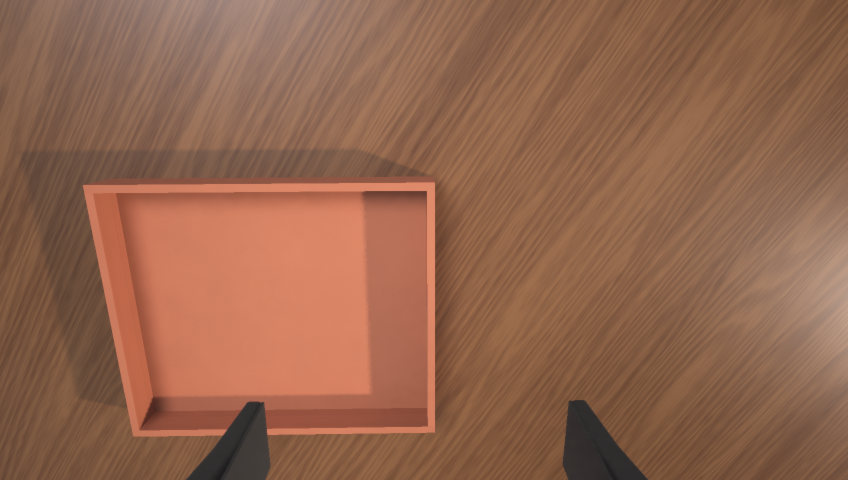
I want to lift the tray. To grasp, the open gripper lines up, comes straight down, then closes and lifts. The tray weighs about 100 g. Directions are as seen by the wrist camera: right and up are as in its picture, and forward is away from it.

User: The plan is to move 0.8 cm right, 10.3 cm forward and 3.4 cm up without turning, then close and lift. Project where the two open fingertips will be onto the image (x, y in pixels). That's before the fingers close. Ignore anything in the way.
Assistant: (350, 284) and (520, 284)

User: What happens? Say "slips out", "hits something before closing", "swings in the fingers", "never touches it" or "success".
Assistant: never touches it
